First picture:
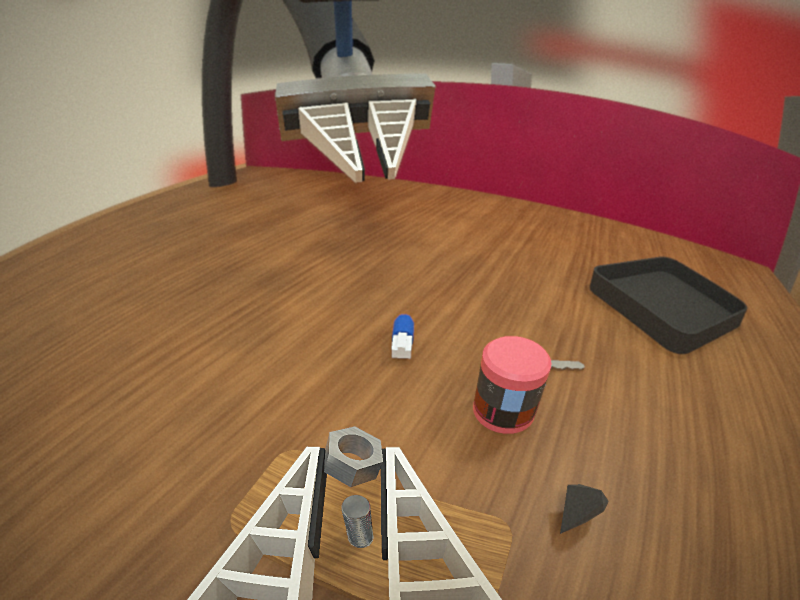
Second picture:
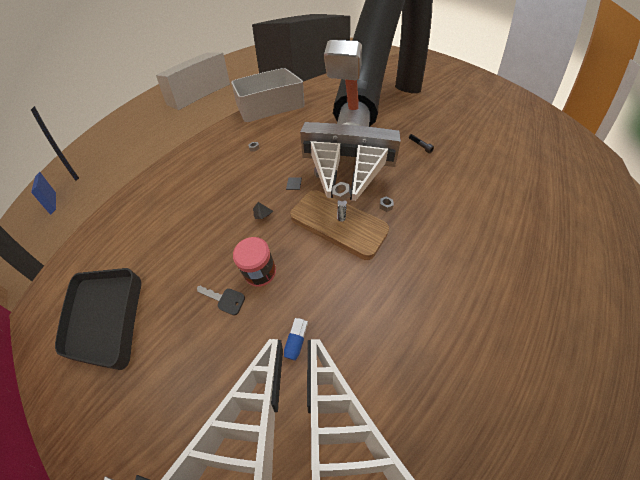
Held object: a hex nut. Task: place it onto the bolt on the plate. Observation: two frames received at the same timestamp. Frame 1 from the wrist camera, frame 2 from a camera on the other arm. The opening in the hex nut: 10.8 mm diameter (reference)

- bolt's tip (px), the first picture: (355, 506)
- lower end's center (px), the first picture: (349, 465)
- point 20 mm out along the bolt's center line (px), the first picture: (350, 473)
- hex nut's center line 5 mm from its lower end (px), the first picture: (353, 454)
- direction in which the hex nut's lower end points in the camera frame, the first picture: [-0.29, 0.89, 0.35]
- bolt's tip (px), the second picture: (342, 202)
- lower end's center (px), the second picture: (342, 194)
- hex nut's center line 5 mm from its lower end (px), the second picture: (341, 191)
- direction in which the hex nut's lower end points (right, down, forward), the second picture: [0.31, 0.46, 0.83]
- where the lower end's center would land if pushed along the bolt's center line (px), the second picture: (342, 206)
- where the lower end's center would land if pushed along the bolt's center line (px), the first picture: (353, 493)
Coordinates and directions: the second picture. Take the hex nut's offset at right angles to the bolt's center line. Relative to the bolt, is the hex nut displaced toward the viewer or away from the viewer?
Toward the viewer
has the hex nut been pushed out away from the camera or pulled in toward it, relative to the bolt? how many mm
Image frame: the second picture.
pulled in toward the camera, 5 mm
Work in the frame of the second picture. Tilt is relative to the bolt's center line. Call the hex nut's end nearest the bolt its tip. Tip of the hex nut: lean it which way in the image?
Left
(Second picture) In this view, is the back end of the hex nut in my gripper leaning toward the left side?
Yes
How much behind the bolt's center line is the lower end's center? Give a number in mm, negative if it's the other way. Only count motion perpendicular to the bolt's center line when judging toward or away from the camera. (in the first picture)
5
